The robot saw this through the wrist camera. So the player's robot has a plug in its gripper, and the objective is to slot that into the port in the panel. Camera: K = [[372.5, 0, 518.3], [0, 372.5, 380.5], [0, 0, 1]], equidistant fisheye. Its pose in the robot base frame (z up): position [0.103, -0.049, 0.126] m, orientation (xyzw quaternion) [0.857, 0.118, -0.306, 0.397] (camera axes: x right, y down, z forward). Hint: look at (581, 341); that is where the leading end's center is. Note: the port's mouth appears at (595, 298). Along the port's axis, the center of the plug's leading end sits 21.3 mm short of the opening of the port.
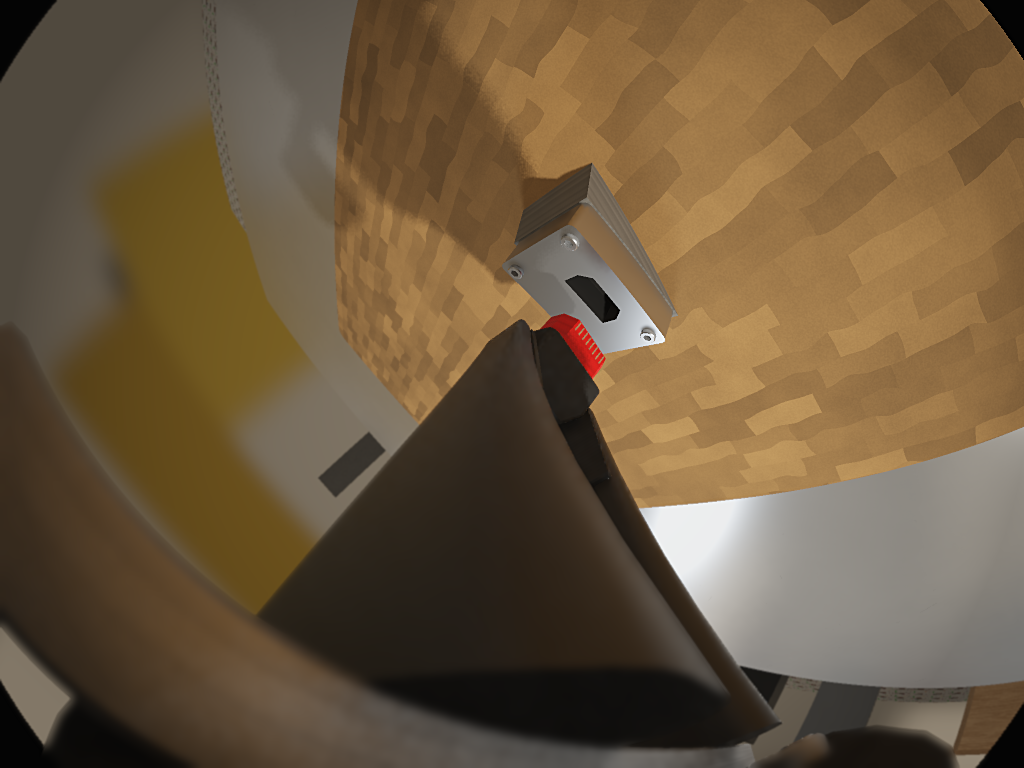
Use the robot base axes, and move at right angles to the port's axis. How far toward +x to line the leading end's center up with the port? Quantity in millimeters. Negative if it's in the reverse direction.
-2.8
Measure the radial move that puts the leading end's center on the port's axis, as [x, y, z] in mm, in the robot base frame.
[-2.8, -1.0, 0.3]
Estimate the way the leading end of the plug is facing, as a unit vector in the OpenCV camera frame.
[0.61, -0.68, 0.39]
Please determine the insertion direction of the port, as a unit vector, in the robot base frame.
[-0.17, 0.20, -0.96]
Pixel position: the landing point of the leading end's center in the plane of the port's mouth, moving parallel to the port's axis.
(602, 298)
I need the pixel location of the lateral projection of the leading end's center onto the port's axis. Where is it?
(574, 340)
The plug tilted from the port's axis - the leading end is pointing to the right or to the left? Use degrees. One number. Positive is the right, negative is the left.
11.2
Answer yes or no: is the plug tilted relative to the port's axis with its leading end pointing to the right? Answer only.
Yes
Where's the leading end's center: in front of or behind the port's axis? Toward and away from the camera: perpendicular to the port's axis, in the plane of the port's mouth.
In front
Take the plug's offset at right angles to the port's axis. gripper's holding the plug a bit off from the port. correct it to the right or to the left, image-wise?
to the left
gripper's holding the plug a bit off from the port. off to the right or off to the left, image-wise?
to the right
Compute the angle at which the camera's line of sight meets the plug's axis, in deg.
55.9°
